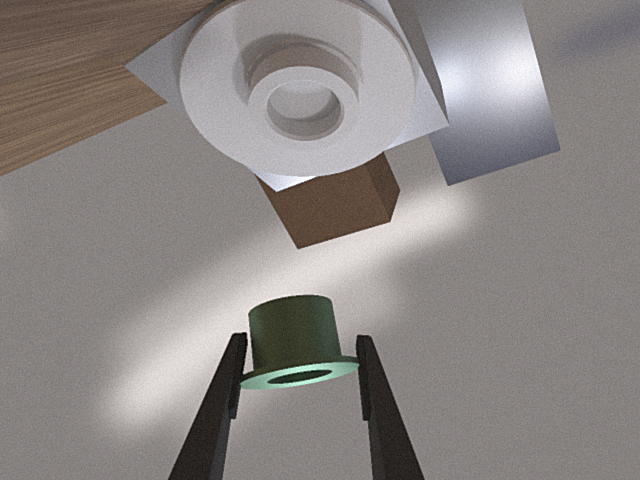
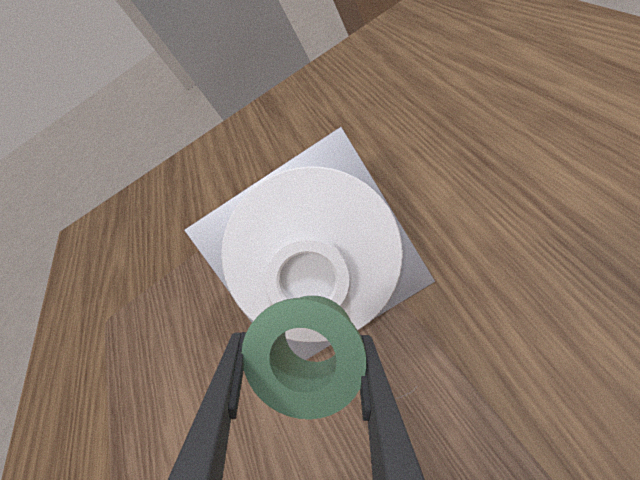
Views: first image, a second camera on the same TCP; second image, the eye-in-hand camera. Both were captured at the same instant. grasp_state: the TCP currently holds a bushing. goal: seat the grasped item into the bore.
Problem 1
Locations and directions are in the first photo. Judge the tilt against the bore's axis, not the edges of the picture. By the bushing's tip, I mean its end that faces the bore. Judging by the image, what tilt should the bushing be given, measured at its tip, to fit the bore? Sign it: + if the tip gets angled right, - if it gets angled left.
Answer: 10°
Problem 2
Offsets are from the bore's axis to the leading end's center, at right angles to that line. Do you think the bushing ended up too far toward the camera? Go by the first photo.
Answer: No
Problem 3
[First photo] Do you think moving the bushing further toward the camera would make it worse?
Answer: No
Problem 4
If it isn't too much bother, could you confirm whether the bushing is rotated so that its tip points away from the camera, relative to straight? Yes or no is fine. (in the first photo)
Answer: No
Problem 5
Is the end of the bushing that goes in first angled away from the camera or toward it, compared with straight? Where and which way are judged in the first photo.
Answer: toward
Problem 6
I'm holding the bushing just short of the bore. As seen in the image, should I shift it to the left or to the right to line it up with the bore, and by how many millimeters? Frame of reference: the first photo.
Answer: To the right, 2.1 mm
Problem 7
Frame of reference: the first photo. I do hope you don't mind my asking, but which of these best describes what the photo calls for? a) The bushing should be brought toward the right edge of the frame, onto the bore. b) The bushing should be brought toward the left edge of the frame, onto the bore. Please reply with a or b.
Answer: a
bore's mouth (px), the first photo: (303, 112)
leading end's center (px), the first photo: (290, 309)
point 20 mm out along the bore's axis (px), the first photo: (302, 148)
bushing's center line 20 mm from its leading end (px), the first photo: (298, 367)
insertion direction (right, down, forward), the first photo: [0.01, -0.87, 0.49]
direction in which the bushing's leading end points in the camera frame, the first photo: [-0.16, -0.89, 0.43]
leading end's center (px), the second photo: (314, 334)
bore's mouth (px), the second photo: (307, 281)
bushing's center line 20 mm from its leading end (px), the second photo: (304, 356)
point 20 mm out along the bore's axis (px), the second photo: (307, 292)
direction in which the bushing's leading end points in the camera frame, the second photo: [0.14, -0.15, 0.98]
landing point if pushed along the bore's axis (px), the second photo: (311, 269)
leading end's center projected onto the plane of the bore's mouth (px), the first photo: (298, 124)
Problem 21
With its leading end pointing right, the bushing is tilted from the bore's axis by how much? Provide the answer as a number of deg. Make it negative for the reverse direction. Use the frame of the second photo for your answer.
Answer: 10
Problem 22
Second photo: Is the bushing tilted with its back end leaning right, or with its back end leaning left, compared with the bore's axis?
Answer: left
